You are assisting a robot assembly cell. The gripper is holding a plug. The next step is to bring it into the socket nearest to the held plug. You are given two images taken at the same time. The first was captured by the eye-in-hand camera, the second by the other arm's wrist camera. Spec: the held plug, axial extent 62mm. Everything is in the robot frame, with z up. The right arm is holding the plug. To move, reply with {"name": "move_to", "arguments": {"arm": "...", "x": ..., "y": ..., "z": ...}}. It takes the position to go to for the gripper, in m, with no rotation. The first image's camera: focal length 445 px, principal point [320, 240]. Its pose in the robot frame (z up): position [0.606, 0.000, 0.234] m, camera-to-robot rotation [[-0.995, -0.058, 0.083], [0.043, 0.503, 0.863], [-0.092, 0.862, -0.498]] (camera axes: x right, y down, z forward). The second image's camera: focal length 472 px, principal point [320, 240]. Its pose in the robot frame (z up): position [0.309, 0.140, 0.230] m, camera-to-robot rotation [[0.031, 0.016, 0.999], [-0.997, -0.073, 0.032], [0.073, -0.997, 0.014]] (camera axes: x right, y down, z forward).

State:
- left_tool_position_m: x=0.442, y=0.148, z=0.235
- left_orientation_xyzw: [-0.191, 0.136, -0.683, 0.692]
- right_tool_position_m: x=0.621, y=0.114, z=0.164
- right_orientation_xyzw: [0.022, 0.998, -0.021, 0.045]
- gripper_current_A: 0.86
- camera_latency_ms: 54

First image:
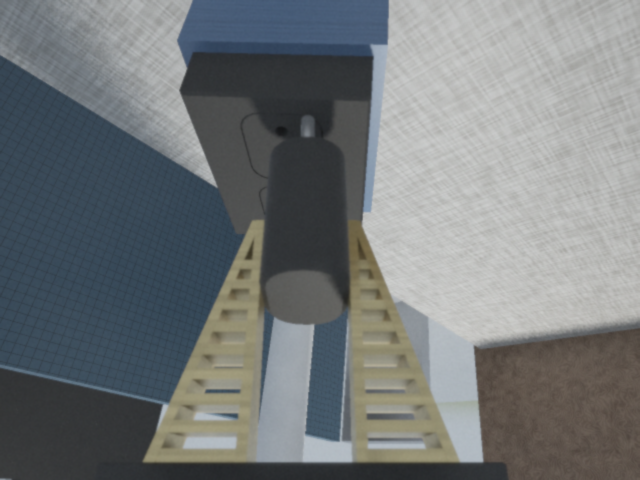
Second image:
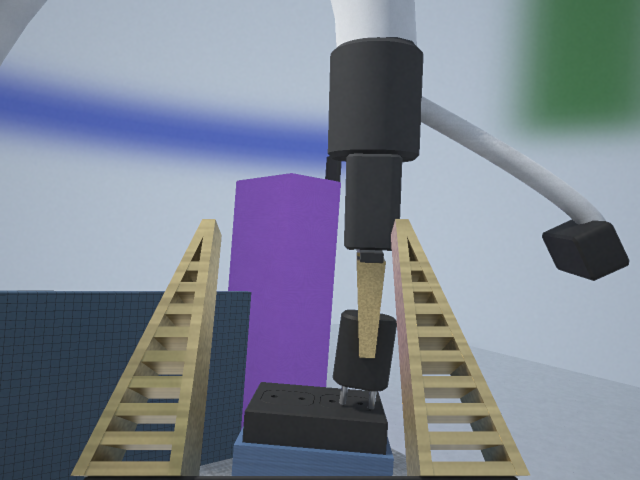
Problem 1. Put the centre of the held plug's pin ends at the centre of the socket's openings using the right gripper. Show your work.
Now at x=0.621, y=0.114, z=0.164
Move by x=0.009, y=0.007, z=-0.001
x: 0.621 + 0.009 = 0.630
y: 0.114 + 0.007 = 0.121
z: 0.164 - 0.001 = 0.163
So: {"name": "move_to", "arguments": {"arm": "right", "x": 0.630, "y": 0.121, "z": 0.163}}
